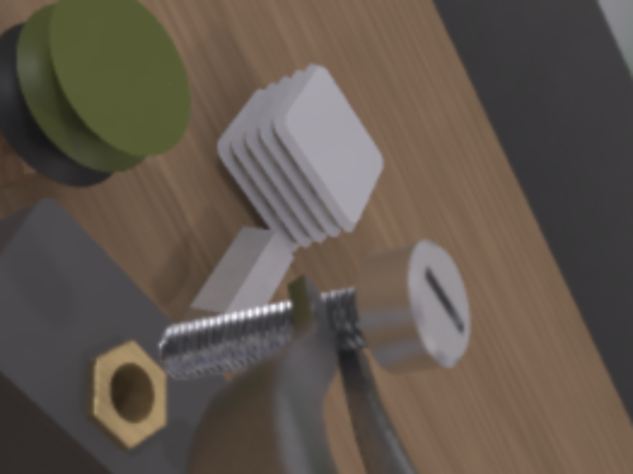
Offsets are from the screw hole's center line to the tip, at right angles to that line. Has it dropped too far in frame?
No
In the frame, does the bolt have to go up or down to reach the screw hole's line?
It has to go down in the frame.
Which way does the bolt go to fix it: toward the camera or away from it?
Away from the camera, 3 mm.
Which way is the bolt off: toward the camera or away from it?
Toward the camera, 3 mm.
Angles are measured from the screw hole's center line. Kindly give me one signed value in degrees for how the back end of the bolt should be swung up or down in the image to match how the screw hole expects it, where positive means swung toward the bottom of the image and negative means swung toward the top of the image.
-4.6°
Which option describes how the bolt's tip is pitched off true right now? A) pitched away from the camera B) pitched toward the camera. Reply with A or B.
B
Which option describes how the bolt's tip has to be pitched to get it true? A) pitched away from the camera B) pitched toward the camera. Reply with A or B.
A
